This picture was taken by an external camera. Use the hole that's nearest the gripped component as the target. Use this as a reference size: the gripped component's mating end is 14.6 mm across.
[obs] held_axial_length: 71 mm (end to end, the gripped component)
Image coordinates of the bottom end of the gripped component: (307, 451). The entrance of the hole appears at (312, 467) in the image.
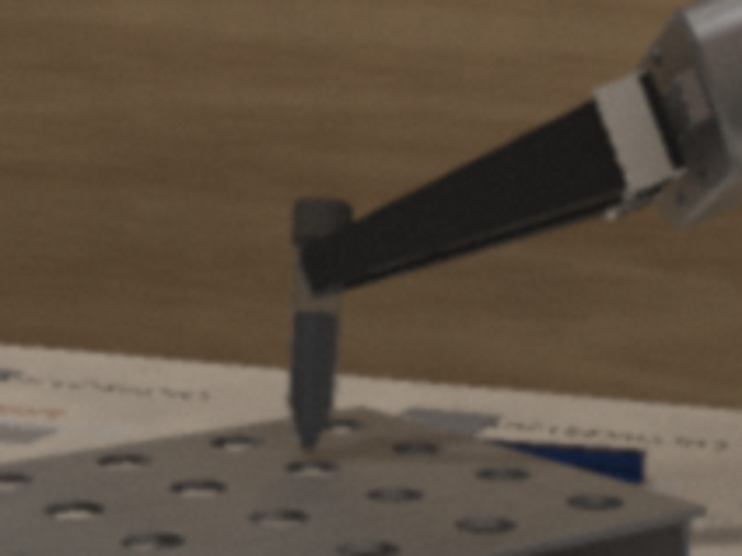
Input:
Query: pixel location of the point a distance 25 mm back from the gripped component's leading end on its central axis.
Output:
(313, 365)
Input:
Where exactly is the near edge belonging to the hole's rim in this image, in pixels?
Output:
(312, 474)
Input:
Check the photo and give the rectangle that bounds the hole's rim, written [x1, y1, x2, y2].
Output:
[284, 460, 341, 474]
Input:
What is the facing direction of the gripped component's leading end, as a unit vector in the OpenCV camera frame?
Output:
[-0.07, 1.00, 0.00]
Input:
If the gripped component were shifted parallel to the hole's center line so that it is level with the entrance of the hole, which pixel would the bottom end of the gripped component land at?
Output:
(307, 457)
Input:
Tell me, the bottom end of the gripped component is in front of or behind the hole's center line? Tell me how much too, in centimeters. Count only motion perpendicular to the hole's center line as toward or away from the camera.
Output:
Can't tell exactly from this view: somewhere between 0.0 cm and 1.7 cm behind. A closer look or another angle would help.
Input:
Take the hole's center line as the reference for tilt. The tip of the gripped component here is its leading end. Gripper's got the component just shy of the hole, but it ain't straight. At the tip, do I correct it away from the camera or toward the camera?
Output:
Away
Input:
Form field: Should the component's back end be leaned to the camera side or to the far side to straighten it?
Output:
The back end should be leaned 22° to the camera side.
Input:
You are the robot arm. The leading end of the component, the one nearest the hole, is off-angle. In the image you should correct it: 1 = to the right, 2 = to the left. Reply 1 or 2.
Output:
1
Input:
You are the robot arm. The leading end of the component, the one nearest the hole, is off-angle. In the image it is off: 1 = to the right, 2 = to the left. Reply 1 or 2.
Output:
2
